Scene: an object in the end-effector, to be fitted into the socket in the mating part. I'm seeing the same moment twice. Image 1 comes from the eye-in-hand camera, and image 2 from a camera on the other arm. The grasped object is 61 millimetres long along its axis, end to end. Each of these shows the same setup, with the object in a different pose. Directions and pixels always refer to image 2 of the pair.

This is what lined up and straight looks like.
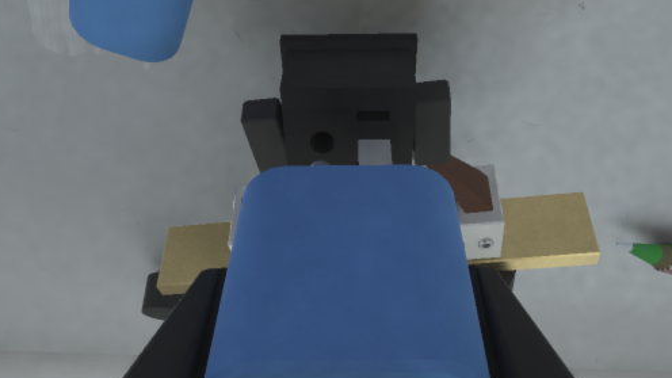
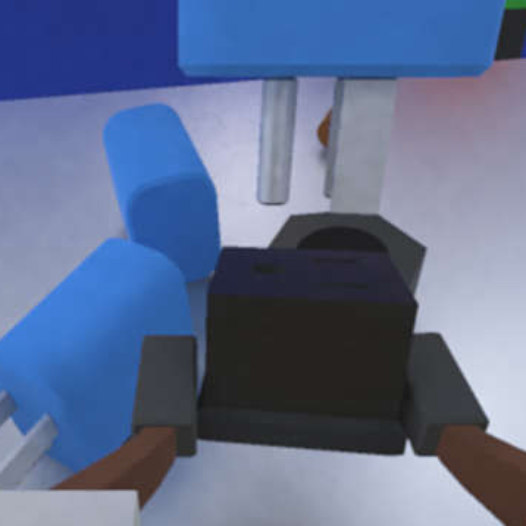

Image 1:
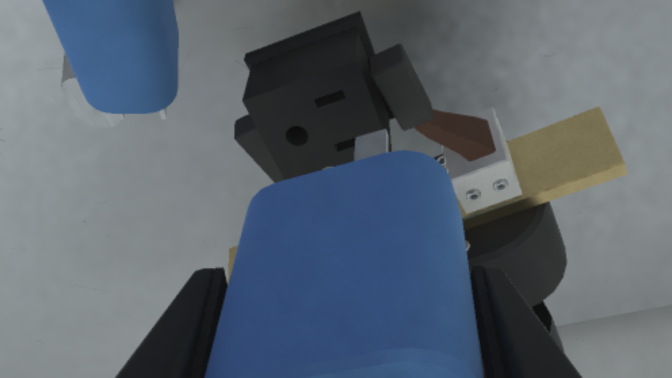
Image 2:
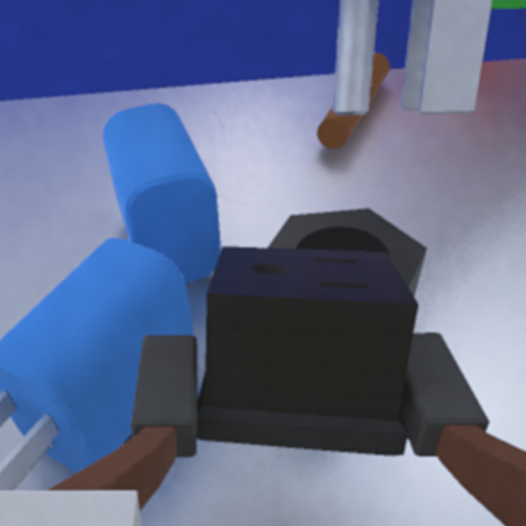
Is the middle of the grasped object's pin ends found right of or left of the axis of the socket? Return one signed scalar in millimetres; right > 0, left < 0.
9.7

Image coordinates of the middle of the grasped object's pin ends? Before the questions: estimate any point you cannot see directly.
(394, 113)

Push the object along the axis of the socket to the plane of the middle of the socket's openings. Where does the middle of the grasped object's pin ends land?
(371, 271)

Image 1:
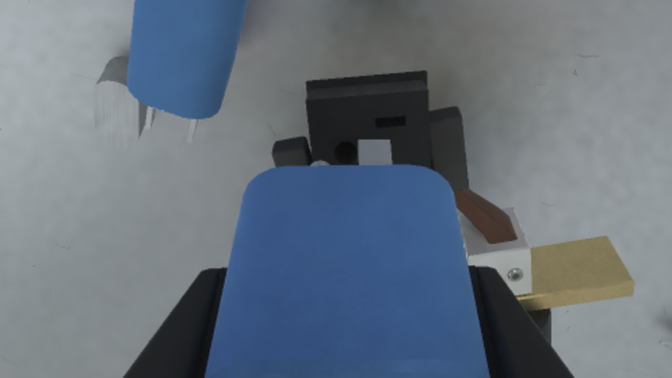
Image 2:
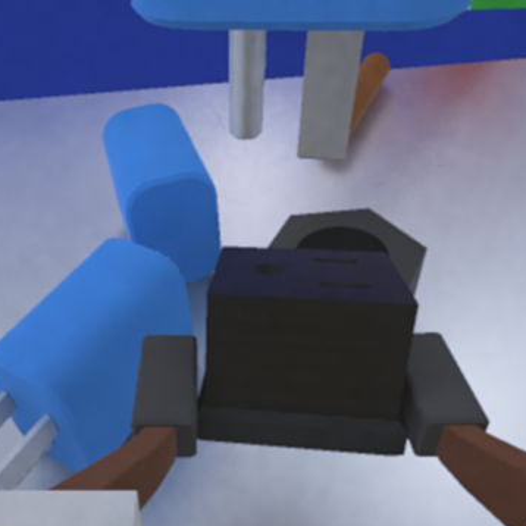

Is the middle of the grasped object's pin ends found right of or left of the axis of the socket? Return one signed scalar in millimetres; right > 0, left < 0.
-4.6

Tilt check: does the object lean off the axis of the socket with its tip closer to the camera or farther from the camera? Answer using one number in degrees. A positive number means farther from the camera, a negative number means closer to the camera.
19

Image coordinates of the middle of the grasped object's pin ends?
(286, 135)

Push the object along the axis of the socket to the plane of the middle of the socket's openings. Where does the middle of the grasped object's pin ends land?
(276, 267)

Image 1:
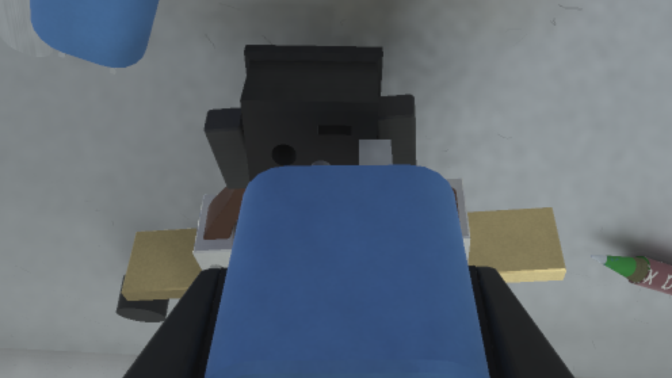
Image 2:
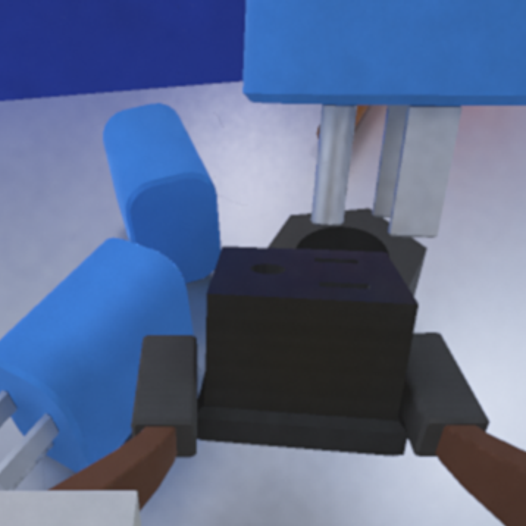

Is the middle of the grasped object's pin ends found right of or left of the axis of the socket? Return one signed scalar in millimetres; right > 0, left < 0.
8.1

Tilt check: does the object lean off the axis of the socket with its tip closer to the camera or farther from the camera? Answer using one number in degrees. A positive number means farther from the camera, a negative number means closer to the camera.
0

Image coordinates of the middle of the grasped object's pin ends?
(366, 225)

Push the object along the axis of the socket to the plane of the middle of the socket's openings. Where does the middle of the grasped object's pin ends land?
(360, 270)

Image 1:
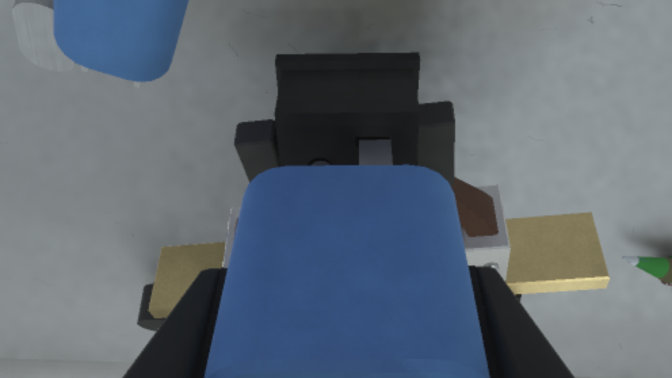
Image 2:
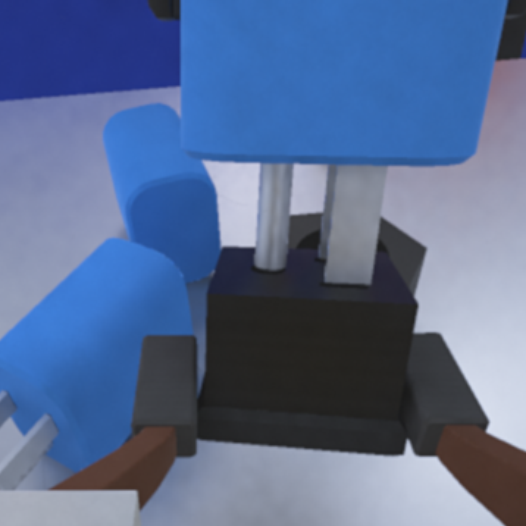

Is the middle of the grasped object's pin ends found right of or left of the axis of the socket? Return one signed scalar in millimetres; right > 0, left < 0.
0.3

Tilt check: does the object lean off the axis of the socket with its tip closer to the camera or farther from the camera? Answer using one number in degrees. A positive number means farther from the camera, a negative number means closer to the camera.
0

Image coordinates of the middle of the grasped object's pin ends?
(308, 269)

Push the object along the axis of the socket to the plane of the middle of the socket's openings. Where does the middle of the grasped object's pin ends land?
(308, 270)

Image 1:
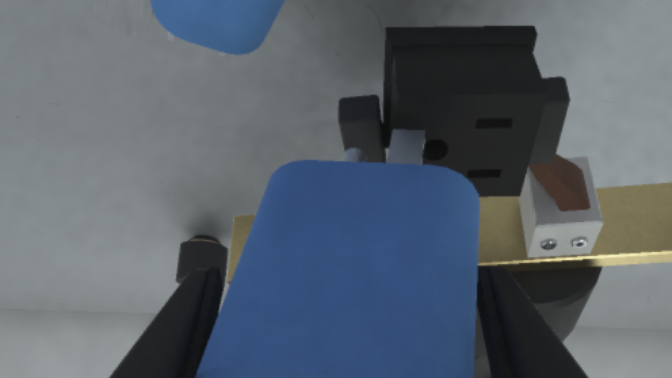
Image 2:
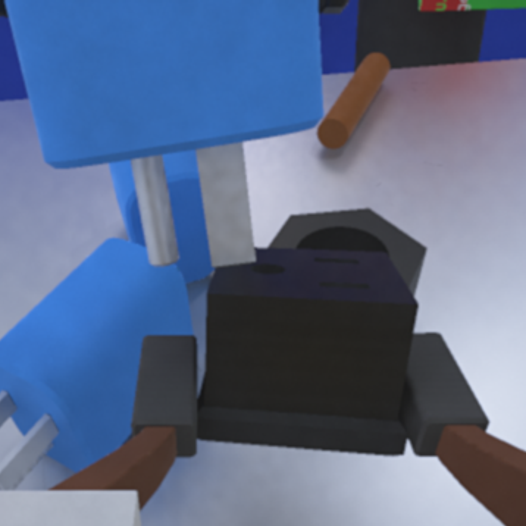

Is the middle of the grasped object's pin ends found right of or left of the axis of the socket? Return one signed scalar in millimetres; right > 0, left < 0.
-16.2

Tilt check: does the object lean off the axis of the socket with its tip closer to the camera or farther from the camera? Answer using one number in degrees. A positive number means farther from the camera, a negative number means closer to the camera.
0

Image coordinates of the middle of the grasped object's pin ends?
(201, 258)

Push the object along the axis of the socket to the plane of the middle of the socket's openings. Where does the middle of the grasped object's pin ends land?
(201, 266)
